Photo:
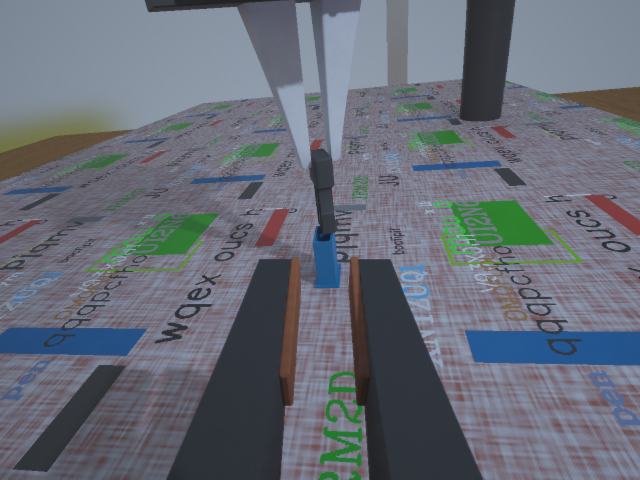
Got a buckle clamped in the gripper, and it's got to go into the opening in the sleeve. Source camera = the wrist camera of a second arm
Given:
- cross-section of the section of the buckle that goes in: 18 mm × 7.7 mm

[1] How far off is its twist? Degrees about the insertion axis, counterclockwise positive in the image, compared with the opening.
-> +16.8
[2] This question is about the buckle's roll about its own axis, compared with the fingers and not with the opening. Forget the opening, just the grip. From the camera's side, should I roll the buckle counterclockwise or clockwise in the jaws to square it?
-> counterclockwise
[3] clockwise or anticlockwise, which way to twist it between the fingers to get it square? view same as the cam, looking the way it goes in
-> anticlockwise
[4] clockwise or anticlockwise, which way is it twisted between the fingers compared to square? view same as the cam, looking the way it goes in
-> clockwise
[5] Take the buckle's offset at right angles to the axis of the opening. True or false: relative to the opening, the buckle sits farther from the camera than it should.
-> True
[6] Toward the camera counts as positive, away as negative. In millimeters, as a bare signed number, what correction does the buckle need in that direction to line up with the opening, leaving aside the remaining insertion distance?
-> 5.7
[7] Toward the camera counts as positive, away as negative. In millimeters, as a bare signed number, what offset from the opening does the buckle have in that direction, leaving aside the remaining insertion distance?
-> -5.7
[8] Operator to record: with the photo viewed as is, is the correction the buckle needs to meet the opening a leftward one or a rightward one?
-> Leftward
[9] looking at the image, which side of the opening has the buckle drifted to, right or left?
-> right
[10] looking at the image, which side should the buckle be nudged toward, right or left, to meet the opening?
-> left
